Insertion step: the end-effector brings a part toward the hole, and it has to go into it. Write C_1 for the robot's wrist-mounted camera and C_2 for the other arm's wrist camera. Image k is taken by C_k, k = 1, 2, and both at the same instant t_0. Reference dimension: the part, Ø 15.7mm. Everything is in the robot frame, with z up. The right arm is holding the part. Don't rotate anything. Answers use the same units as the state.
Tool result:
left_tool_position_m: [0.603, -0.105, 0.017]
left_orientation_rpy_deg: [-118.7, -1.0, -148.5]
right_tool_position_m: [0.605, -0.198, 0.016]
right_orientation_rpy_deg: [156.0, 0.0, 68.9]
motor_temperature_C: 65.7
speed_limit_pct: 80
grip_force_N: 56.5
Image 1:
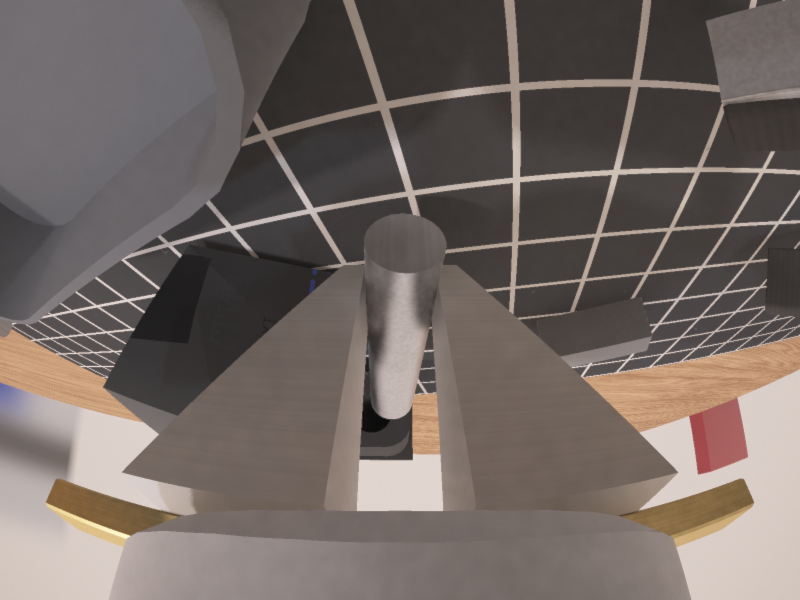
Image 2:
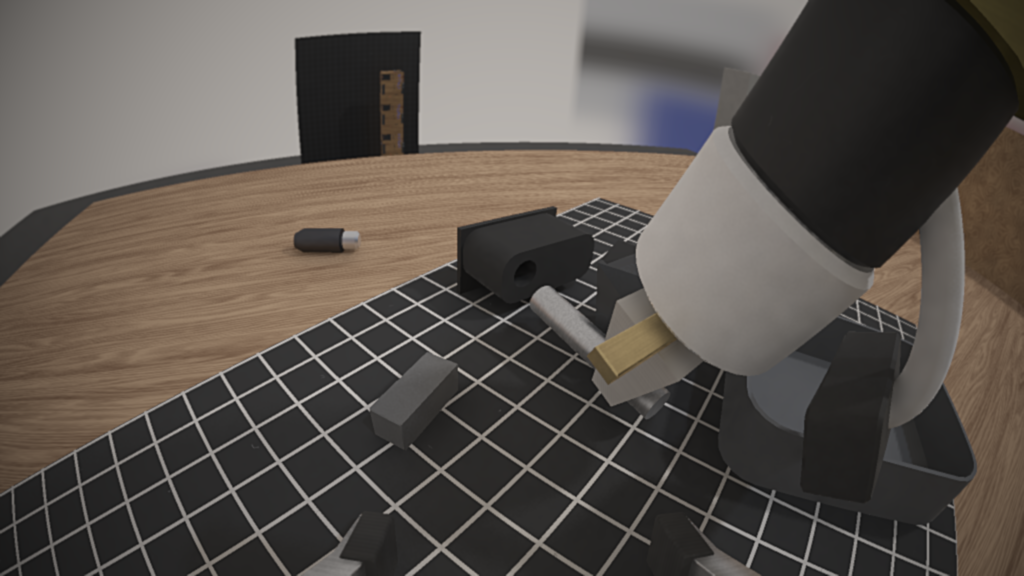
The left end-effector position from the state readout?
[0.603, -0.105, 0.017]
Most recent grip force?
56.5 N
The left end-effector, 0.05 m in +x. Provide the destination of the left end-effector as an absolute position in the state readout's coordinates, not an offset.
[0.653, -0.105, 0.017]
